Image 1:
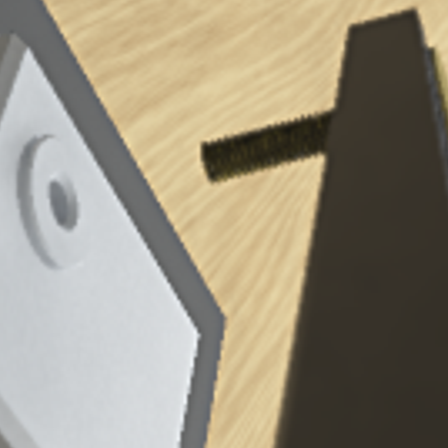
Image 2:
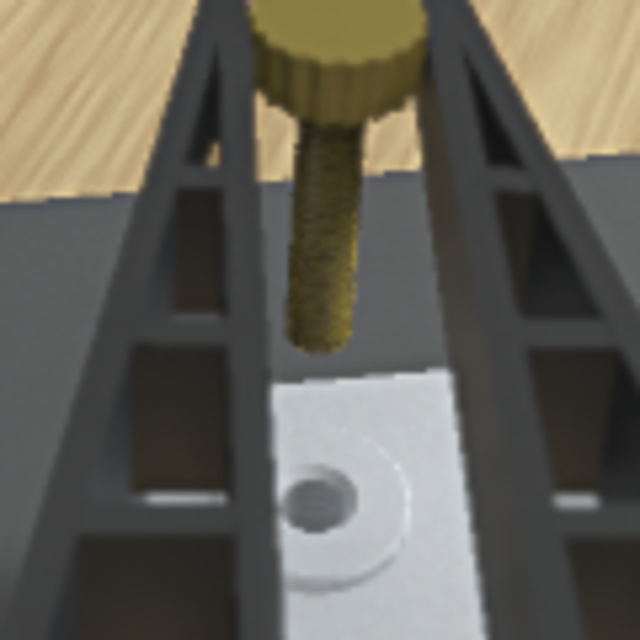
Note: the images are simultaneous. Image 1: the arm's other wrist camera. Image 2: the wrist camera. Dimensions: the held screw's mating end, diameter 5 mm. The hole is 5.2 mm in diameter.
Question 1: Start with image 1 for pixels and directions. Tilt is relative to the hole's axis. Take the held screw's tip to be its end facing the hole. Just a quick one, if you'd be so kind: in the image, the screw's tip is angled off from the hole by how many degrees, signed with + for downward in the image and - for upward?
+3°

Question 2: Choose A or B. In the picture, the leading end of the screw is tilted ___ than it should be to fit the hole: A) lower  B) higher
A

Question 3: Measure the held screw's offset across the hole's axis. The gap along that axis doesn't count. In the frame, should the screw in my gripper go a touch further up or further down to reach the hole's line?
down

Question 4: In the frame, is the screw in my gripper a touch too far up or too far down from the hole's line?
up

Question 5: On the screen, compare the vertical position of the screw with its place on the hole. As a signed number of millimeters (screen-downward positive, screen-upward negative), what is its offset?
-1 mm

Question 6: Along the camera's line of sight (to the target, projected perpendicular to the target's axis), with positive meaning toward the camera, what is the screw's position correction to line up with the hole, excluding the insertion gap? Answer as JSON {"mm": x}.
{"mm": 1}

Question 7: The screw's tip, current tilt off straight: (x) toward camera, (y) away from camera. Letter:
x
